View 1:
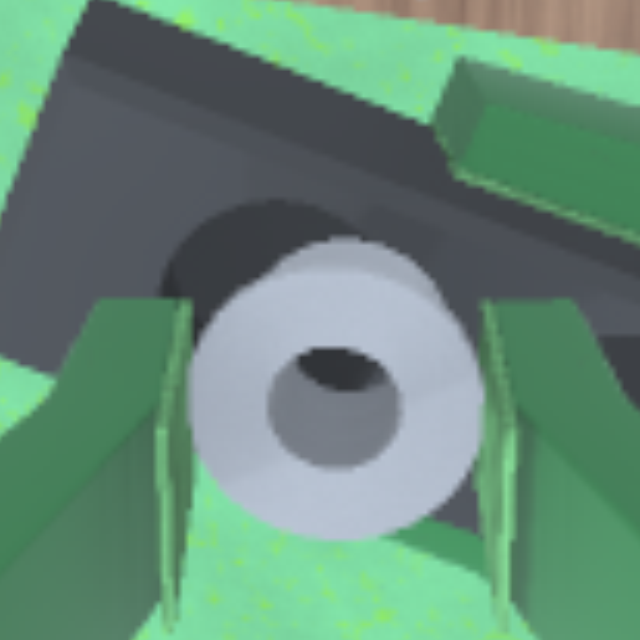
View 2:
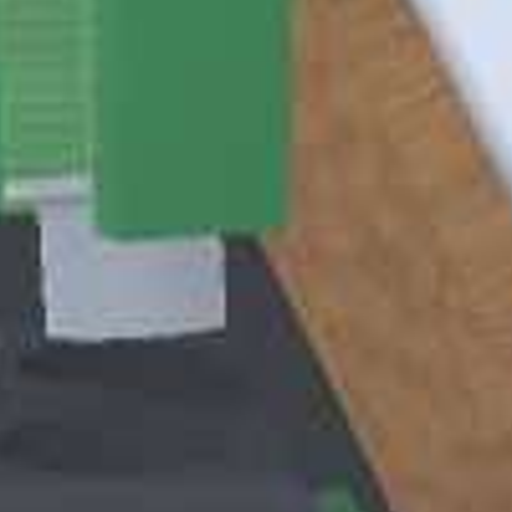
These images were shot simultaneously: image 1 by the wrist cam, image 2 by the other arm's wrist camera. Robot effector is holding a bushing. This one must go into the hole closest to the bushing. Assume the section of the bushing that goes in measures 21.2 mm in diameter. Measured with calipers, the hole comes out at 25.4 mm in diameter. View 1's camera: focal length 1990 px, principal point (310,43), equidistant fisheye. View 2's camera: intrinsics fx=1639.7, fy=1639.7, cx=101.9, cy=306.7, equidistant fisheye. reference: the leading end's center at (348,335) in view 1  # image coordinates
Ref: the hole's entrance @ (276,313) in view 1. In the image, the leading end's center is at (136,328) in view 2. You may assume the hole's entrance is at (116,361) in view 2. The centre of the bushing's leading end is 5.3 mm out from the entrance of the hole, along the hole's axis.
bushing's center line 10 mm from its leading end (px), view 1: (341,374)
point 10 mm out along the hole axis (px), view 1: (274,349)
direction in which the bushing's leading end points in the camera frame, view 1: [0.09, -0.25, 0.97]
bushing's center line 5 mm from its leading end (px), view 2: (134,286)
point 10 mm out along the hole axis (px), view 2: (114,281)
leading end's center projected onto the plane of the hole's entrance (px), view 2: (137,372)
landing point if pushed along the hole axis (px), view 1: (347,316)

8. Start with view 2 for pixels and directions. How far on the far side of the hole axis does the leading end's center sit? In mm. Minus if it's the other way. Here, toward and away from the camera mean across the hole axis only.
-7.1

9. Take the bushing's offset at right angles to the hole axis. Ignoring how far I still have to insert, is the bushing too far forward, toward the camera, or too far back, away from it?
It's too far forward.

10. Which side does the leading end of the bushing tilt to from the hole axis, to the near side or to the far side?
near side

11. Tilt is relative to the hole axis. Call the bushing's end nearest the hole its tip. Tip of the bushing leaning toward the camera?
Yes
